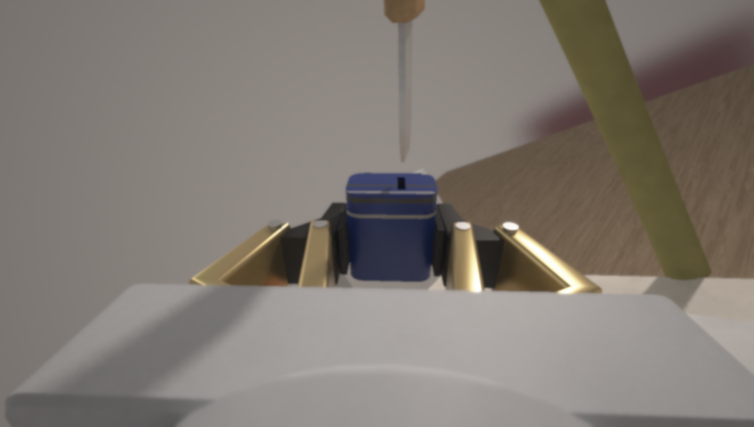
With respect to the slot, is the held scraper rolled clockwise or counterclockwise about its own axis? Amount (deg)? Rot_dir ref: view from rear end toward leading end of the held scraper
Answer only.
12° clockwise
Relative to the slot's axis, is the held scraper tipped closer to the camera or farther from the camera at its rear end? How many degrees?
7° closer
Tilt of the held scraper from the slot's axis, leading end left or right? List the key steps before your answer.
Leading end at [405, 155]
30 mm back along its center line: [405, 60]
If it were straight, that would be at [408, 58]
The difference has a component of 2.8 px left
At about 3.41 px/mm, that's 2.8 / 3.41 = 0.8 mm
Its rear end leans asin(0.8 / 30) = 2° that way, so its leading end points right
=> right
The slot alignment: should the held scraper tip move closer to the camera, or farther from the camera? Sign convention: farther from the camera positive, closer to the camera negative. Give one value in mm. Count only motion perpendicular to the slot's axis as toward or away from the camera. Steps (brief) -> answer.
Leading end at [405, 155], slot at [401, 183]
Gap along the axis ≈ 9.2 mm
Pushed straight in, it lands at [404, 180]
Its miss has a component of 2.3 px farther from the camera
Scale that way ≈ 1.06 px/mm
Offset = 2.3 / 1.06 = 2.2 mm
=> -2.2
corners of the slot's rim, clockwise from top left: [397, 176], [405, 176], [406, 190], [397, 190]
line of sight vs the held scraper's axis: 65°
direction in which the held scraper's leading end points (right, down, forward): [0.05, 0.82, 0.57]
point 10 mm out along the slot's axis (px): [402, 155]
